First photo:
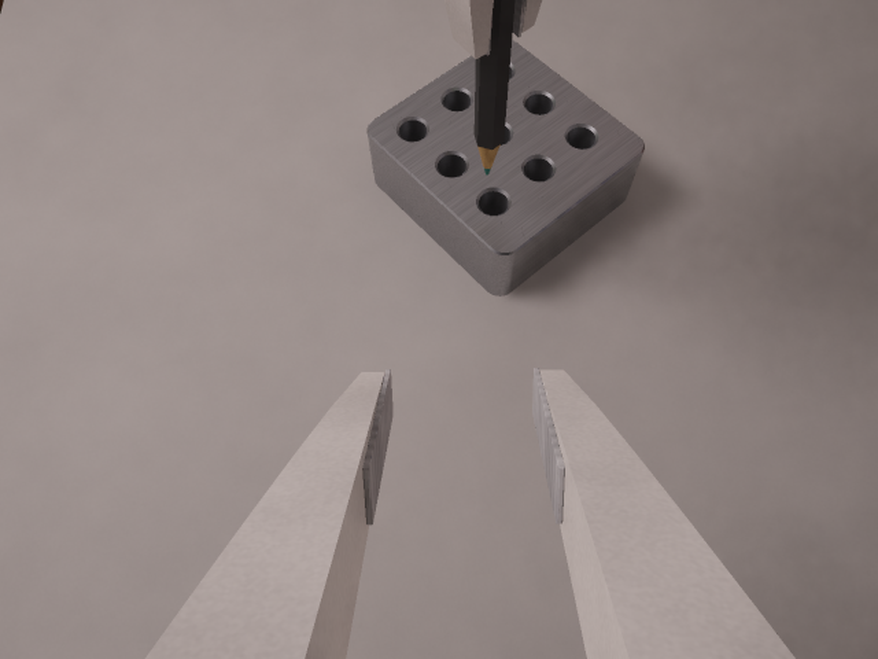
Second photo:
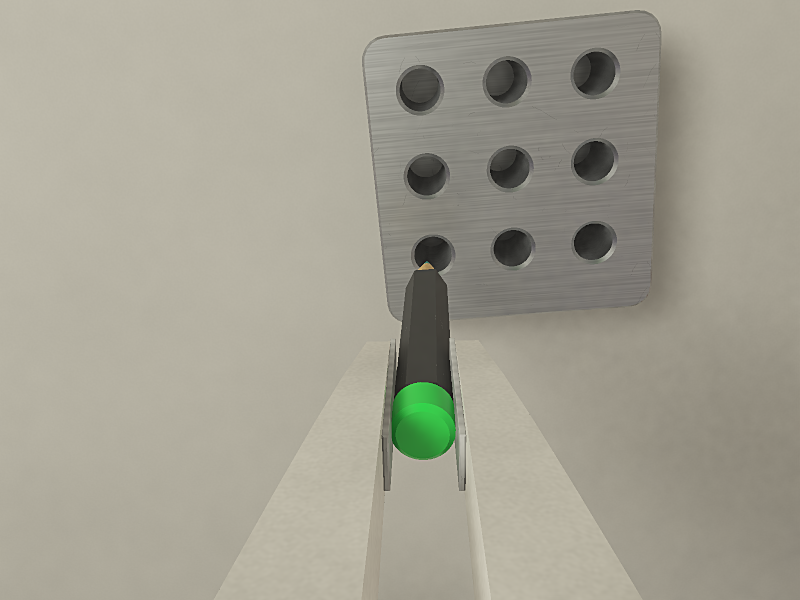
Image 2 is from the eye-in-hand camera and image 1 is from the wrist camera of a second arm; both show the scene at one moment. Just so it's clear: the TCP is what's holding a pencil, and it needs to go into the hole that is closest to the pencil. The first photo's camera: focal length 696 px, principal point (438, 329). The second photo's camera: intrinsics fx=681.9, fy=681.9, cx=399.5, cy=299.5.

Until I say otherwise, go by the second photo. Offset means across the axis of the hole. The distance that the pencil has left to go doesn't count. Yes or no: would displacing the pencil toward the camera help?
No
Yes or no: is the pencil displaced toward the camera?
Yes
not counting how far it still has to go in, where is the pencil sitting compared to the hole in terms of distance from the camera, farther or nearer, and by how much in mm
nearer, 2.8 mm
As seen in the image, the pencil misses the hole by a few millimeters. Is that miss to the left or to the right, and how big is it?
To the left, 2.0 mm
